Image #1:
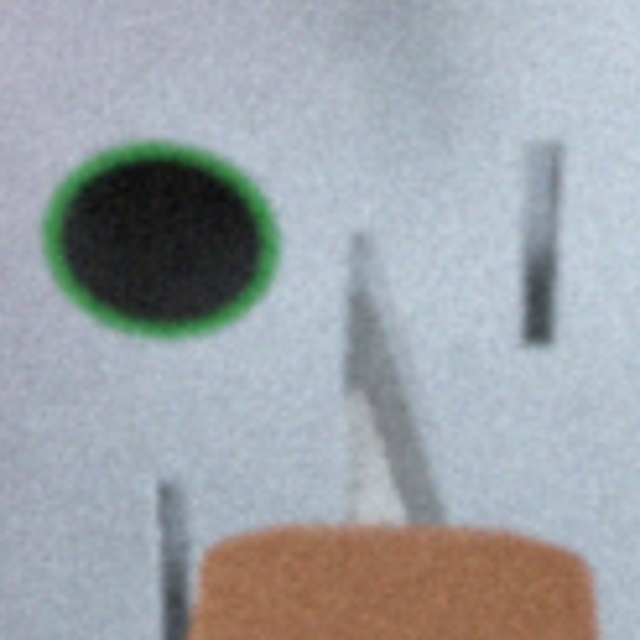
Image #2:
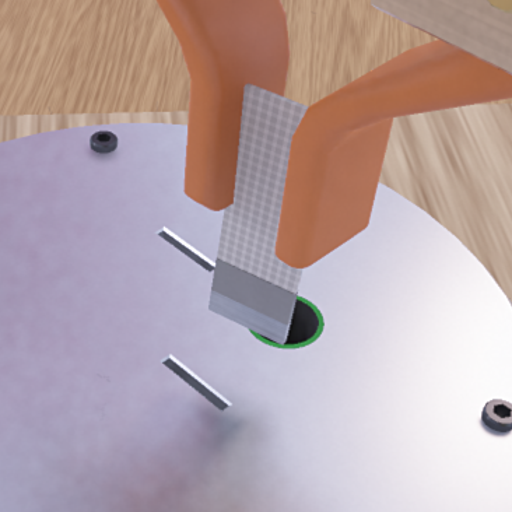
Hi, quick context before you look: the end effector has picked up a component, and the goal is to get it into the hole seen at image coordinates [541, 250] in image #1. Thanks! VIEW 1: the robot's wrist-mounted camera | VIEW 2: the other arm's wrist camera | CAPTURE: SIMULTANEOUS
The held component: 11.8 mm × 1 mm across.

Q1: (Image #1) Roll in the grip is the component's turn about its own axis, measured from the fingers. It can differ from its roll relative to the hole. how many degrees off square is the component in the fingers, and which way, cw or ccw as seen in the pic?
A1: 16° ccw
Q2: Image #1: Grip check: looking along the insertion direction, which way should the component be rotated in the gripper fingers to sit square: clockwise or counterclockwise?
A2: Clockwise
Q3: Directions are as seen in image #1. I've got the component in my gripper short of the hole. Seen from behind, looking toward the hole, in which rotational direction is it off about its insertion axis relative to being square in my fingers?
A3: Counter-clockwise
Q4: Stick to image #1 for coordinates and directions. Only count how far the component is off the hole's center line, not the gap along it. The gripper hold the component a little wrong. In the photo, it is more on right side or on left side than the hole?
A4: Left side
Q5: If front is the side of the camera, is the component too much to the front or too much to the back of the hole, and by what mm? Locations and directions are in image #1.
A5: Too much to the front, 3 mm.
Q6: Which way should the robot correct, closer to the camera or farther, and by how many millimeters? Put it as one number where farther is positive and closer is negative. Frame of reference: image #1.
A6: +3 mm
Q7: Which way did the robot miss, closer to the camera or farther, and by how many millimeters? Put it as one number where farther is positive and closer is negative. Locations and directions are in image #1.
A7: -3 mm
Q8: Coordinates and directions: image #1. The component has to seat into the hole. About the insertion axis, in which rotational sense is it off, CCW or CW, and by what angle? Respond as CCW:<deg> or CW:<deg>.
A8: CCW:16
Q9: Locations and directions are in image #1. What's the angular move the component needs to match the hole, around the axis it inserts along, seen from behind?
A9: 16 degrees clockwise
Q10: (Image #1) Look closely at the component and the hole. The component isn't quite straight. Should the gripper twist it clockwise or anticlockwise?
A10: clockwise
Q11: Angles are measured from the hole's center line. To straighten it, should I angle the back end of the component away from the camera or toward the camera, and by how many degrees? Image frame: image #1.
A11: Away from the camera, 3 degrees
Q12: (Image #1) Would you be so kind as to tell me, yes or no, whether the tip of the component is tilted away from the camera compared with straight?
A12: Yes
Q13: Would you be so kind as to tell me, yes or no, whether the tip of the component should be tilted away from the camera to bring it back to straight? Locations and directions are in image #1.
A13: No
